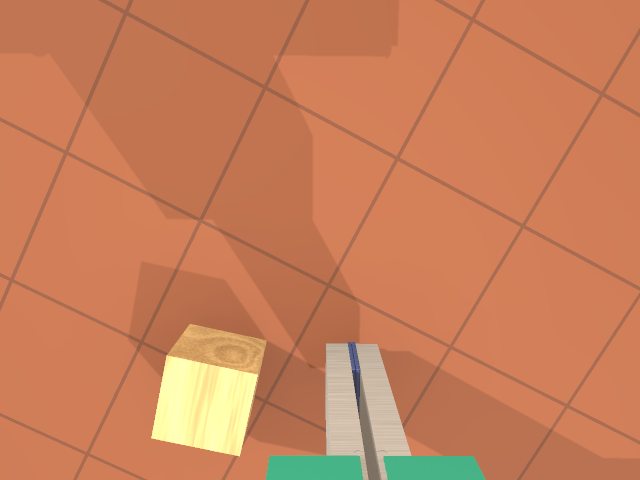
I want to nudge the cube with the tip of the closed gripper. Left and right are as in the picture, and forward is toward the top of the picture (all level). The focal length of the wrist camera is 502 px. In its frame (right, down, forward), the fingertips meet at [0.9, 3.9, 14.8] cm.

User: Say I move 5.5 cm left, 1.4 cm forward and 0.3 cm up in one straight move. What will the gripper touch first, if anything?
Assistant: The cube

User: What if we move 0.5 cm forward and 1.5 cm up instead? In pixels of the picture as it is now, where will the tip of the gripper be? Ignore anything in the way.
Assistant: [354, 377]

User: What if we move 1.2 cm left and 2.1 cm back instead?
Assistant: [309, 438]
